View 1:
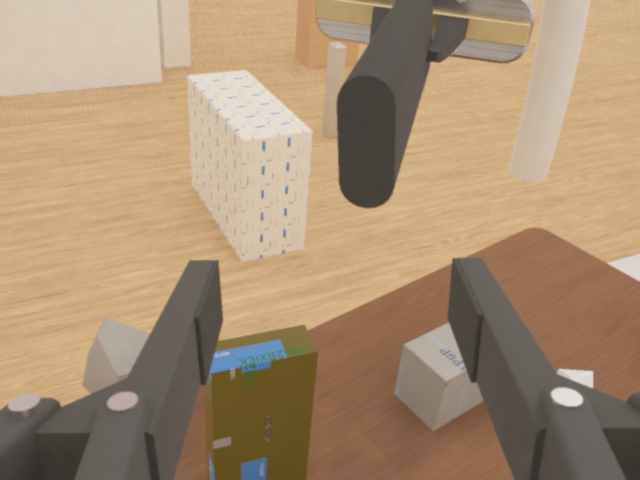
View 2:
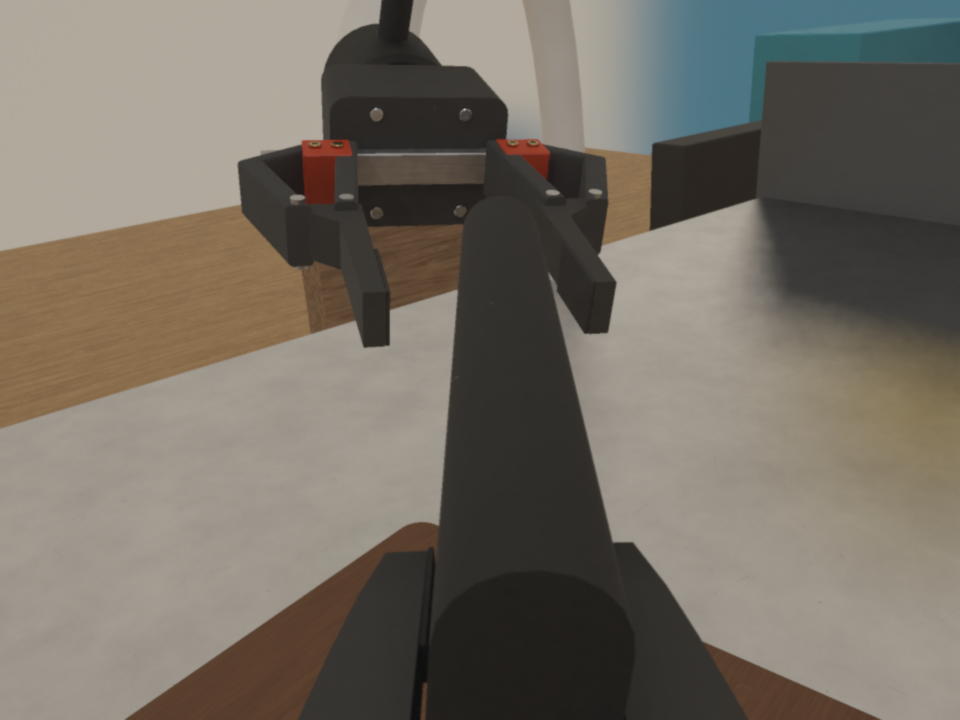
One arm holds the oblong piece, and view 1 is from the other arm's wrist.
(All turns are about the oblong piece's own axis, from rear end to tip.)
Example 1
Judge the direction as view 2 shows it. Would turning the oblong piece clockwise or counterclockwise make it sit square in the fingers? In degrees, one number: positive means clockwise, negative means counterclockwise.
-7

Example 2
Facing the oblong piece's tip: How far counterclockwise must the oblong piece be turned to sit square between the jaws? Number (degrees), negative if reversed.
-7

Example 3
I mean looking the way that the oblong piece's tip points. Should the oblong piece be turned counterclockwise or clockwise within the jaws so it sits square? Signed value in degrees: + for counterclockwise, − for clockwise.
7
